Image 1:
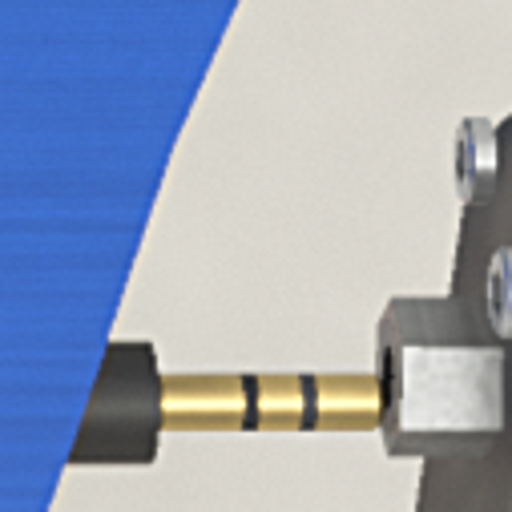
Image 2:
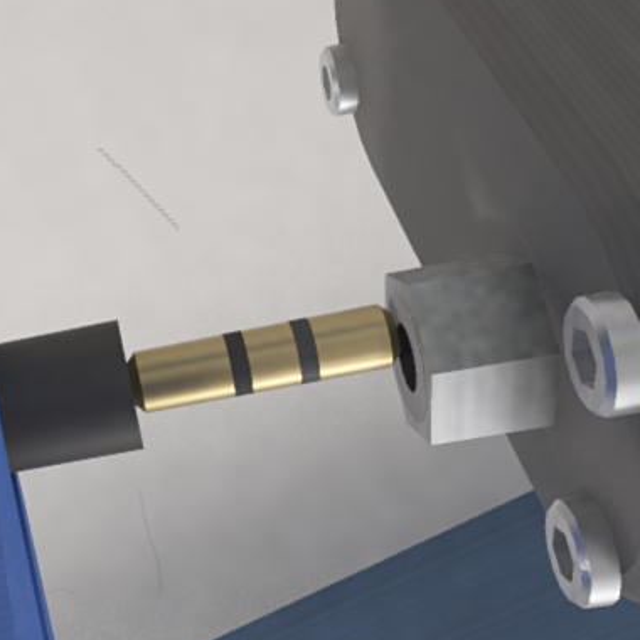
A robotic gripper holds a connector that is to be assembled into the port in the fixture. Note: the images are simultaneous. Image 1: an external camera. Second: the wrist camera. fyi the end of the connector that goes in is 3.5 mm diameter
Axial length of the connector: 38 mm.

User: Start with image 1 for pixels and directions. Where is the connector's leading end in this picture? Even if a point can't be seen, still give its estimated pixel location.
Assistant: (381, 401)
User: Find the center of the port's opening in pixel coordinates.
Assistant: (388, 376)
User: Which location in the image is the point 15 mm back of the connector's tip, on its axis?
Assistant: (133, 402)
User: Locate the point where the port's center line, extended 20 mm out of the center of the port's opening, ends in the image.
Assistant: (55, 373)
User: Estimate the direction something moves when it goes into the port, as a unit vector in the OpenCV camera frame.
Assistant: [1.00, 0.02, 0.05]
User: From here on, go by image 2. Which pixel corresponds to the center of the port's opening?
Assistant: (407, 357)
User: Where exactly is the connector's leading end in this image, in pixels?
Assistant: (393, 333)
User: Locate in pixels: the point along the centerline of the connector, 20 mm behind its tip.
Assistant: (24, 404)
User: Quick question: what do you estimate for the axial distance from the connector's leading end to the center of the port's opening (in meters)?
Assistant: 0.0002 m
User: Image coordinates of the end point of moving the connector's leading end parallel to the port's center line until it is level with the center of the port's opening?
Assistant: (396, 333)
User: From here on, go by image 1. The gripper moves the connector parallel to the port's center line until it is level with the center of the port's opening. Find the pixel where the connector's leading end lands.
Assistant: (384, 401)
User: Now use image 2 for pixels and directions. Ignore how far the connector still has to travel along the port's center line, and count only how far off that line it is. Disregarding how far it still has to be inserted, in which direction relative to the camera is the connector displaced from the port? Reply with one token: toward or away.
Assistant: away
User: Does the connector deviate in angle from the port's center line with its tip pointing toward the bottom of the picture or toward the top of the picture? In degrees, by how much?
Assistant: Up, 1.0°
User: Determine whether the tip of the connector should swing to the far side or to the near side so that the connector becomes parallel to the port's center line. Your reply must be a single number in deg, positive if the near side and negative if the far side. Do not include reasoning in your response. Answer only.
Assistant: -1.0
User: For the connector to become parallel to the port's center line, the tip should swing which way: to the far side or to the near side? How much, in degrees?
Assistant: Far side, 1.0°
